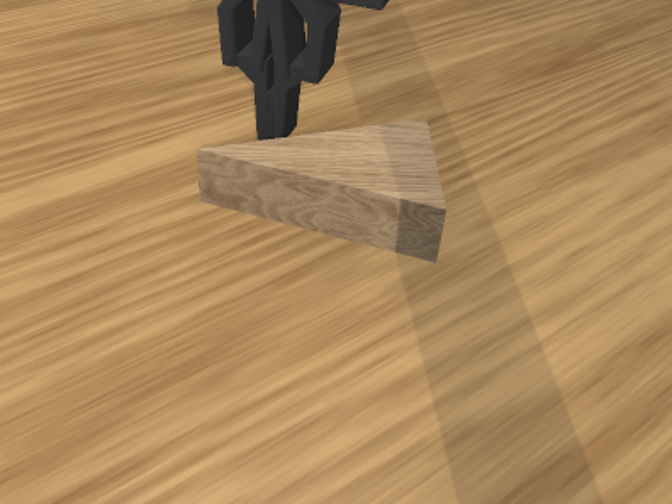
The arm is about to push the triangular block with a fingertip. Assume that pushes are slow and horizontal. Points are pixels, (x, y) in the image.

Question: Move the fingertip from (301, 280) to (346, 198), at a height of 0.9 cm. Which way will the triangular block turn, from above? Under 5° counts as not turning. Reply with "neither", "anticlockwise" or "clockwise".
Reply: neither
